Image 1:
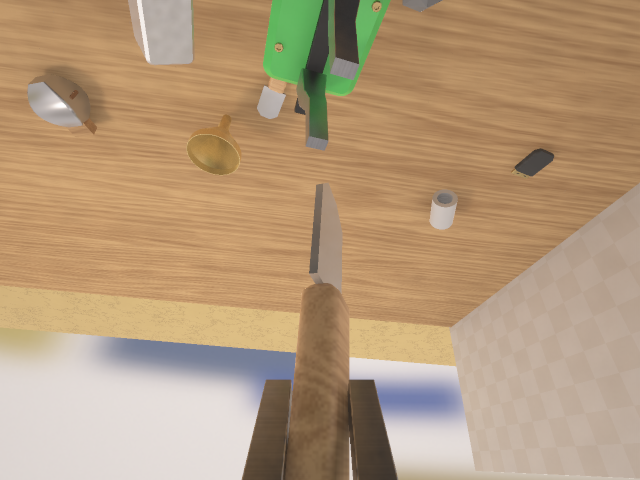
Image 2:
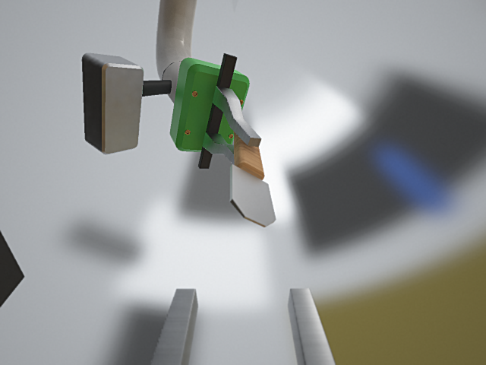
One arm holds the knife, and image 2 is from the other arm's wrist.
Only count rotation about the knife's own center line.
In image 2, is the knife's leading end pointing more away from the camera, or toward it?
Toward

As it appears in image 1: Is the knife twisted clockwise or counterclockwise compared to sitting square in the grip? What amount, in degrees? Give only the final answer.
16 degrees counterclockwise

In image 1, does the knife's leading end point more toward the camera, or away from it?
Away

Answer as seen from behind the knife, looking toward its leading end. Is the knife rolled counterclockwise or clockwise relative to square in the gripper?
Counterclockwise
